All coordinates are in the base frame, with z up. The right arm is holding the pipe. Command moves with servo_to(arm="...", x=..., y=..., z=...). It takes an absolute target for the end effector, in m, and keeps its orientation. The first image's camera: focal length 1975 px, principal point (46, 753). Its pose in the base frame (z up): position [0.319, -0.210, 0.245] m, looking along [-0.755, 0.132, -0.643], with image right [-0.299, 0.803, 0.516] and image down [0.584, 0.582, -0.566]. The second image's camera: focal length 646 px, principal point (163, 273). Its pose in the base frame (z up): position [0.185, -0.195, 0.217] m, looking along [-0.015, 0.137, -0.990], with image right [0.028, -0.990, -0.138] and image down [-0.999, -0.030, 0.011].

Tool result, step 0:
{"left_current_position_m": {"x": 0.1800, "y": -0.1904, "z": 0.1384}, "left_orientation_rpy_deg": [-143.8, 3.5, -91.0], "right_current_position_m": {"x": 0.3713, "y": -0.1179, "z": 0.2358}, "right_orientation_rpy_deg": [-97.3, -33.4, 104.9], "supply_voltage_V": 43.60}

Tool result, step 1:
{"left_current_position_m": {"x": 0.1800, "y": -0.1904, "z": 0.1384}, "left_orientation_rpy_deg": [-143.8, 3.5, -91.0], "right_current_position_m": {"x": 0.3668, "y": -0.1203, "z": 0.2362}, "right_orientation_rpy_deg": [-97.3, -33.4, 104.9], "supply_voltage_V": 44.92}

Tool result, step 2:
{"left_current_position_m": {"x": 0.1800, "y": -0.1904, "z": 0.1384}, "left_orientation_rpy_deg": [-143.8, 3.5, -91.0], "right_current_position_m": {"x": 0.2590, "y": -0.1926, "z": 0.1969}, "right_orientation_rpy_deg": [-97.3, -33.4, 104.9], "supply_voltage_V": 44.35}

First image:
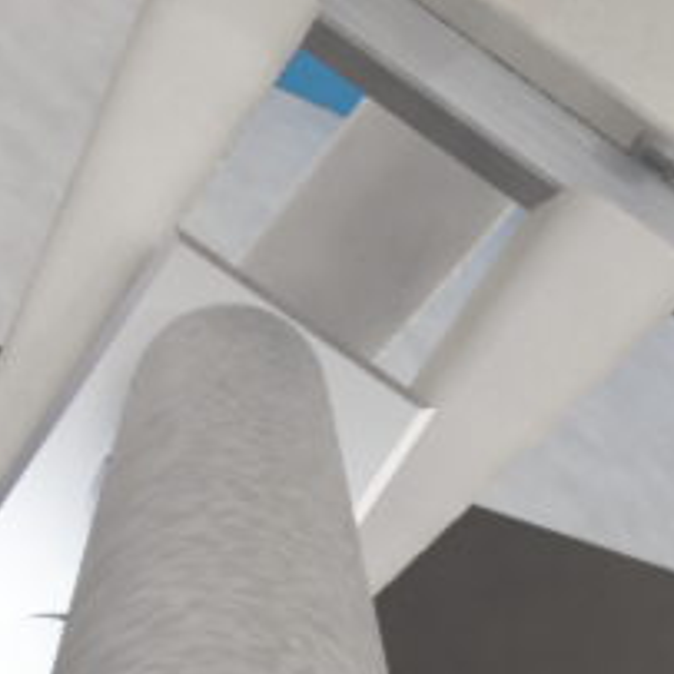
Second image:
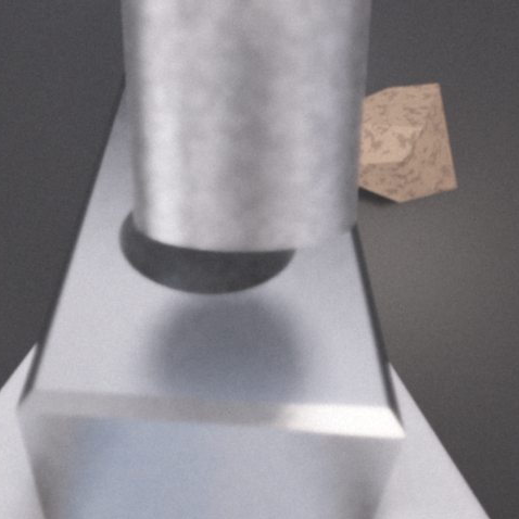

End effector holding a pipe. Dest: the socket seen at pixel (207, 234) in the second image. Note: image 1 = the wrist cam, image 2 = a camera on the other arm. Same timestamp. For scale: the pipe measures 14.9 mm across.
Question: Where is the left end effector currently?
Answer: {"x": 0.1800, "y": -0.1904, "z": 0.1384}
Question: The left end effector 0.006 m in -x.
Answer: servo_to(arm="left", x=0.1740, y=-0.1904, z=0.1384)
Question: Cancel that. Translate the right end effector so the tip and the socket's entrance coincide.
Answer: servo_to(arm="right", x=0.2582, y=-0.1894, z=0.1861)
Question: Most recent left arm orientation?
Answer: [-143.8, 3.5, -91.0]
